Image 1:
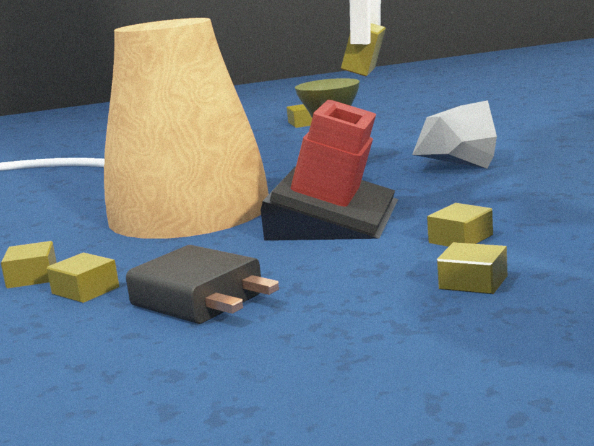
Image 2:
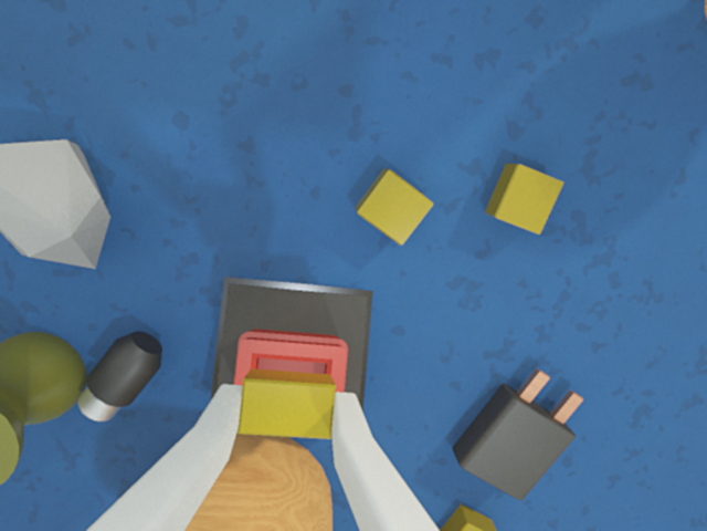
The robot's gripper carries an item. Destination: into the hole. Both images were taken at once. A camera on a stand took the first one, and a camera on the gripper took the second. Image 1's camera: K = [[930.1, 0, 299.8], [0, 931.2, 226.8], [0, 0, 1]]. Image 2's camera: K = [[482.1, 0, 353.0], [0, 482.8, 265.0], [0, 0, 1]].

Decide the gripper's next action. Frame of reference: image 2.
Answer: It's lined up and straight, so slide it straight in.
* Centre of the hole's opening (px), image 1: [345, 113]
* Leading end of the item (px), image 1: [357, 69]
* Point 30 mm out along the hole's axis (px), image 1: [360, 58]
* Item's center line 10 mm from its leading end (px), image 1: [363, 50]
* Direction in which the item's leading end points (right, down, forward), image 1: [-0.24, 0.90, 0.38]
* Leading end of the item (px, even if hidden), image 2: [288, 394]
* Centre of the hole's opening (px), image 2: [290, 382]
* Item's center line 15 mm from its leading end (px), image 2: [287, 403]
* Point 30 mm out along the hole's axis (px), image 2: [288, 397]
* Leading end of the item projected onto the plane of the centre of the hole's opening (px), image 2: [290, 382]
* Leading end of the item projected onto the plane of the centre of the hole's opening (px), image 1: [345, 113]
